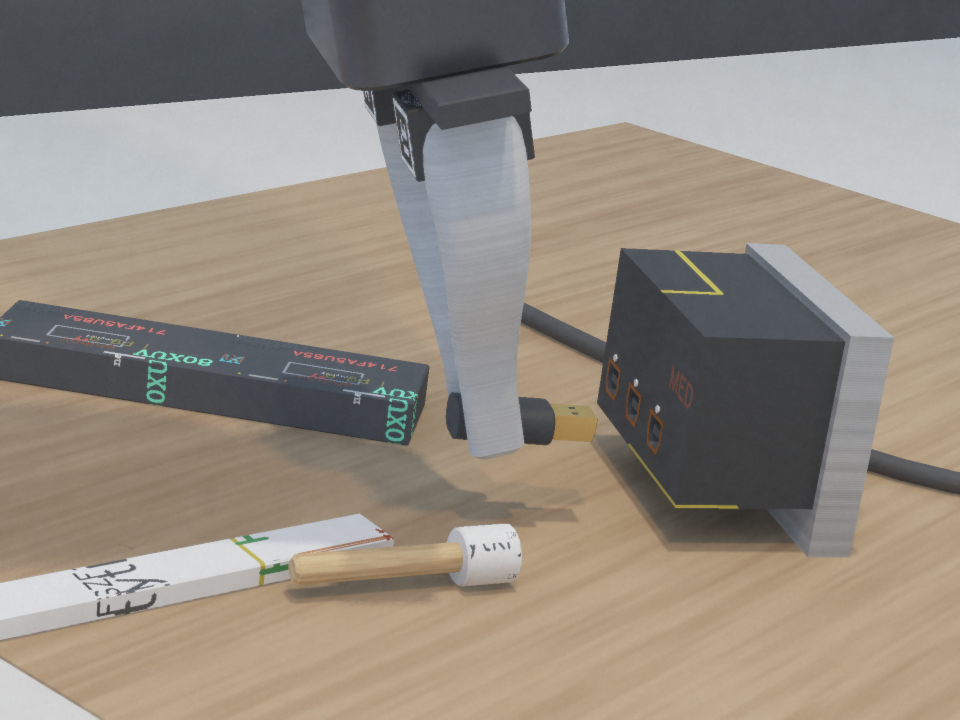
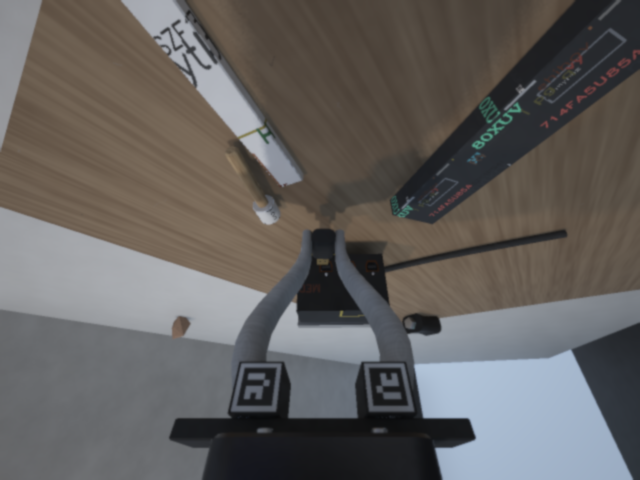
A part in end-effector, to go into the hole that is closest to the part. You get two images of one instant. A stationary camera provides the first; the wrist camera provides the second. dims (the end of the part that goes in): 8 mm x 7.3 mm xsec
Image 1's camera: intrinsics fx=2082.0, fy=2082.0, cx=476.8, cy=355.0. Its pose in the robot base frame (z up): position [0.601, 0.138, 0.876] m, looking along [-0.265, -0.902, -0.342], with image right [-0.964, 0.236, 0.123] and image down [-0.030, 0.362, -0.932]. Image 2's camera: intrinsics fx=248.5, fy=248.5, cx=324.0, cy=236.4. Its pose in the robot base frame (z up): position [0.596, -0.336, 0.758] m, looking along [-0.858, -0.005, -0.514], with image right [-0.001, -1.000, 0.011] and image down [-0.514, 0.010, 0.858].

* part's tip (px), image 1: (591, 425)
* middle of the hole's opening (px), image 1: (654, 432)
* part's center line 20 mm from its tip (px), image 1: (518, 419)
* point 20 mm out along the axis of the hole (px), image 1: (582, 431)
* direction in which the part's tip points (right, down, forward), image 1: [0.96, 0.07, 0.25]
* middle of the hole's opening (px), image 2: (326, 266)
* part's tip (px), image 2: (322, 259)
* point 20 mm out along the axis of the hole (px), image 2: (326, 255)
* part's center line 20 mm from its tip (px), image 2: (323, 247)
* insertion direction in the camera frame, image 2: [0.00, 0.51, 0.86]
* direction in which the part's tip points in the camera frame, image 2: [-0.03, 0.48, 0.88]
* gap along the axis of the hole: 18.6 mm
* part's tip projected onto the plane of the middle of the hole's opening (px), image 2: (322, 269)
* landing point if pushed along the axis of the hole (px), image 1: (659, 426)
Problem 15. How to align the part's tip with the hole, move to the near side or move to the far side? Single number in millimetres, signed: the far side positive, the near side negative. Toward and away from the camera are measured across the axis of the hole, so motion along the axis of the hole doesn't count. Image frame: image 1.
+3.6
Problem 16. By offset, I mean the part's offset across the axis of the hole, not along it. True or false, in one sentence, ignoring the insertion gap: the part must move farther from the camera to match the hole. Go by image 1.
True, it must move farther from the camera.
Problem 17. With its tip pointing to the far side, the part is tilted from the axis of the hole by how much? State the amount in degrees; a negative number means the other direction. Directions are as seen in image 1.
-1
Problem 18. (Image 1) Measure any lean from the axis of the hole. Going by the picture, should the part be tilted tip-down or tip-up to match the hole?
tip-up
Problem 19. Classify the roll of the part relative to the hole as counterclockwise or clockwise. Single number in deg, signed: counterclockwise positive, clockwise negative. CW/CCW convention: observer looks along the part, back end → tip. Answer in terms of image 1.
-1
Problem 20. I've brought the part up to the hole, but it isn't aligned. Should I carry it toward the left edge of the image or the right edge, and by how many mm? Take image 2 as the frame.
The right edge, 2.7 mm
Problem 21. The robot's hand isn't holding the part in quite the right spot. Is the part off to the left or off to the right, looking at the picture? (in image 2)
It's off to the left.
